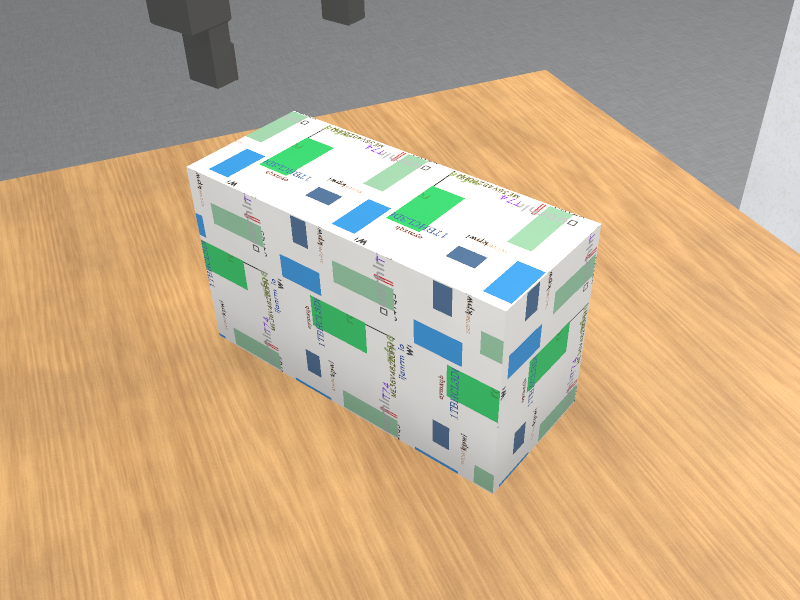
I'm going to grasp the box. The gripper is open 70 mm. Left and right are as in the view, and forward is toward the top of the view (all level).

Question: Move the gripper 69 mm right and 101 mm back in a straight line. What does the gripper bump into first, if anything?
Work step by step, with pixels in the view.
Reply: Path of the gripper's tip: (283, 47) to (453, 158)
Height above the table: 142 mm to 142 mm
Nothing is in the way.
Answer: Nothing
